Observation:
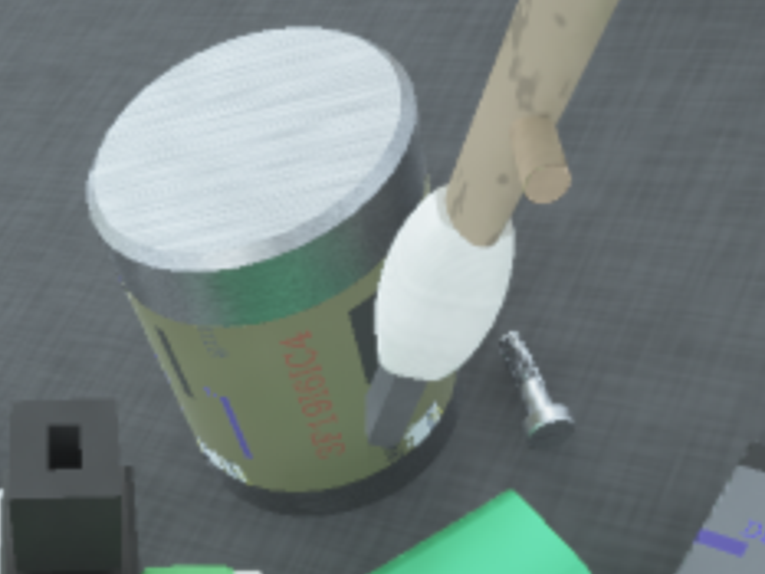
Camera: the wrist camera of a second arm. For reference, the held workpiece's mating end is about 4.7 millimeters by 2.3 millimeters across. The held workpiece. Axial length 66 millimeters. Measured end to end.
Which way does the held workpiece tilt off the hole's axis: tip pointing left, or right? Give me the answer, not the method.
Left
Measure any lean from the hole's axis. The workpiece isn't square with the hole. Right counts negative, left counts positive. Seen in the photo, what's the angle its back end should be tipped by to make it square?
8°
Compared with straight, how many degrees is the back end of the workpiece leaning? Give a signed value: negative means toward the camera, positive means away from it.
+2°
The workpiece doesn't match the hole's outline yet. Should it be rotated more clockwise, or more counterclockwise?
It should be rotated more counterclockwise.
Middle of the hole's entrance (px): (64, 446)
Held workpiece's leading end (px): (377, 431)
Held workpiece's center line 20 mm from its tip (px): (477, 201)
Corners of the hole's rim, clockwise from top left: (47, 425), (80, 424), (81, 469), (47, 470)
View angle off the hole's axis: 46°
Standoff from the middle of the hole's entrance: 0.8 mm
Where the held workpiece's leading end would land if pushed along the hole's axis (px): (375, 438)
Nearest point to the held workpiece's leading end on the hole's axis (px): (63, 439)
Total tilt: 8°
